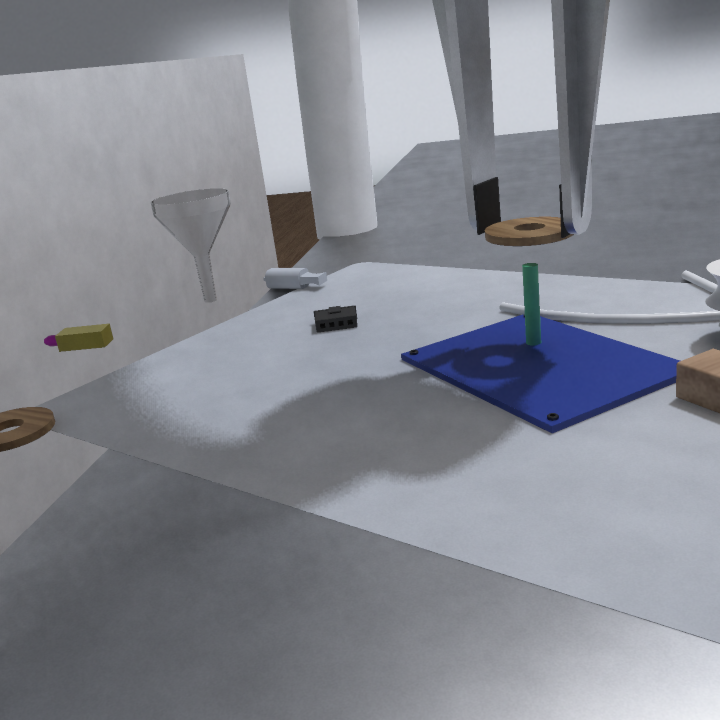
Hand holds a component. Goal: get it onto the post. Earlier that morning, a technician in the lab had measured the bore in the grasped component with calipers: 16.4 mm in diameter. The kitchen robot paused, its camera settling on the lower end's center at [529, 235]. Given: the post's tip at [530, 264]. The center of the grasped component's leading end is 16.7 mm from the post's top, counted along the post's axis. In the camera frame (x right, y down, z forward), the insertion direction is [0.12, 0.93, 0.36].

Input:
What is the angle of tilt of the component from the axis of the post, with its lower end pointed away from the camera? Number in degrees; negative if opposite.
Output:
0
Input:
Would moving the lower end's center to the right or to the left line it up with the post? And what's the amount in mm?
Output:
left, 0.6 mm
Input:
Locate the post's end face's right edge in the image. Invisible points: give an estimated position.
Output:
[537, 264]
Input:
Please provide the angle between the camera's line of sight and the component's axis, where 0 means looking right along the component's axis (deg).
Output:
77°
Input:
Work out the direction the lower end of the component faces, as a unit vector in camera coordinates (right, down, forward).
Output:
[0.12, 0.93, 0.36]
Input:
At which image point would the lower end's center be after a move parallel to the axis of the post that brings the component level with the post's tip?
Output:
[531, 265]
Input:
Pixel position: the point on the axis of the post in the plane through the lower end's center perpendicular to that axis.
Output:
[528, 234]
